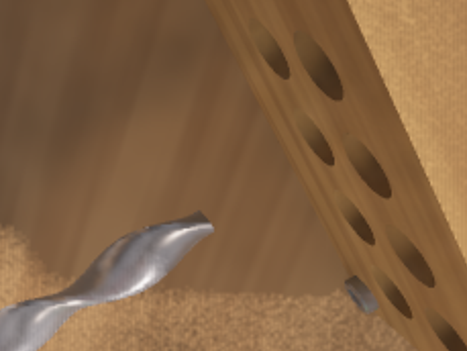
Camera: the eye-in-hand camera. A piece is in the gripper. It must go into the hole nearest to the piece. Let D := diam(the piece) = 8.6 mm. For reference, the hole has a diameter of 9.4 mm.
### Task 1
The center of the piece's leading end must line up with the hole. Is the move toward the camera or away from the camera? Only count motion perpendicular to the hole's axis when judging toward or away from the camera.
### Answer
Toward
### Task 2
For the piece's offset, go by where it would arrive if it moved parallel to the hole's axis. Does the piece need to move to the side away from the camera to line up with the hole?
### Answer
No
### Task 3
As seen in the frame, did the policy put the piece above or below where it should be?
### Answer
Below
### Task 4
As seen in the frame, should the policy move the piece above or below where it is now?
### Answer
Above
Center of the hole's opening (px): (313, 137)
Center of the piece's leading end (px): (205, 221)
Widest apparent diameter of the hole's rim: 69 px
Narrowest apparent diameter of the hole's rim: 18 px
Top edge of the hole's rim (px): (294, 108)
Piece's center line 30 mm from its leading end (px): (29, 324)
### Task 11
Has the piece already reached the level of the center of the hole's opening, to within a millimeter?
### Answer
No
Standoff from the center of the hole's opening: 17.2 mm
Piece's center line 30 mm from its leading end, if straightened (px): (29, 325)
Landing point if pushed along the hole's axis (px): (319, 154)
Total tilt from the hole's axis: 0.2 degrees
